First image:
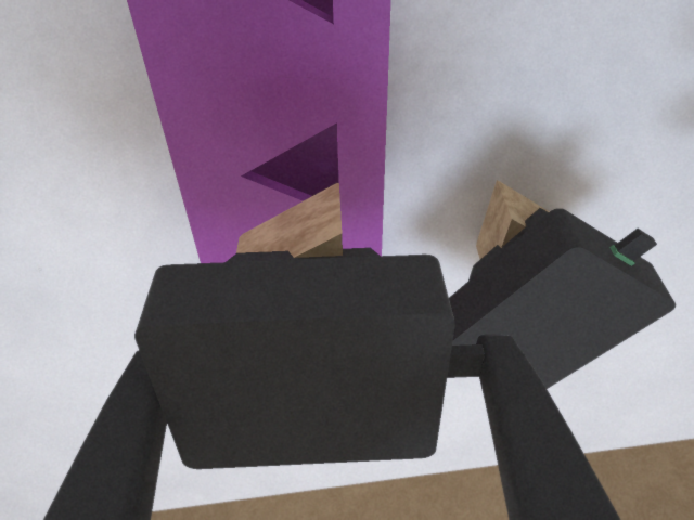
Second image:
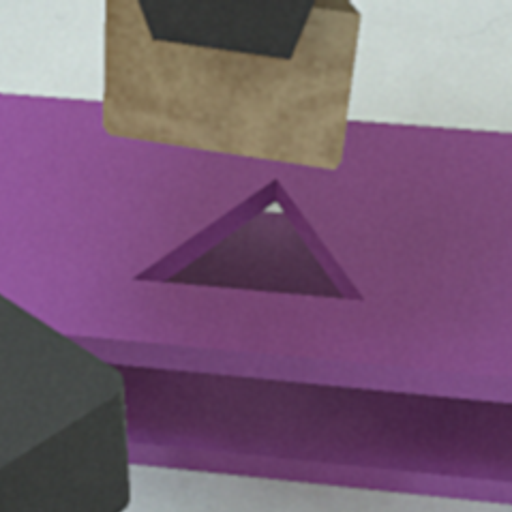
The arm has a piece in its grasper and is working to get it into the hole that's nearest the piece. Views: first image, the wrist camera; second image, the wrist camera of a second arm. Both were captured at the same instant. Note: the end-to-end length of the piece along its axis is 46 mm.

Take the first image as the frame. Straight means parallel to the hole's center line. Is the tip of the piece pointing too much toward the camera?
No

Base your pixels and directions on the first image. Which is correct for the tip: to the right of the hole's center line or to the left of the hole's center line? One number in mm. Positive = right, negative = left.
0

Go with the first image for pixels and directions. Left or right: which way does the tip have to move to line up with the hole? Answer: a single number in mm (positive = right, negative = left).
0
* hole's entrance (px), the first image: (305, 173)
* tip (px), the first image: (306, 231)
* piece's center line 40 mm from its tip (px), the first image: (304, 371)
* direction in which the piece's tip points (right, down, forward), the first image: [-0.04, -0.64, 0.76]
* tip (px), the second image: (231, 117)
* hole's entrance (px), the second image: (257, 250)
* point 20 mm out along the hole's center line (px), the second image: (258, 101)
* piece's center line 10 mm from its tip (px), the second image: (238, 36)
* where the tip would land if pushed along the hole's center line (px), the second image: (232, 249)
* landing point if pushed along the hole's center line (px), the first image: (307, 183)

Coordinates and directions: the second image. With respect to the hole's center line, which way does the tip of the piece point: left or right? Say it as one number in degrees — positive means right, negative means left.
-4

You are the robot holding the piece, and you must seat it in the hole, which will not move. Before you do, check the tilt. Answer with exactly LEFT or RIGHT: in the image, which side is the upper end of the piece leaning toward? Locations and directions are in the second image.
RIGHT
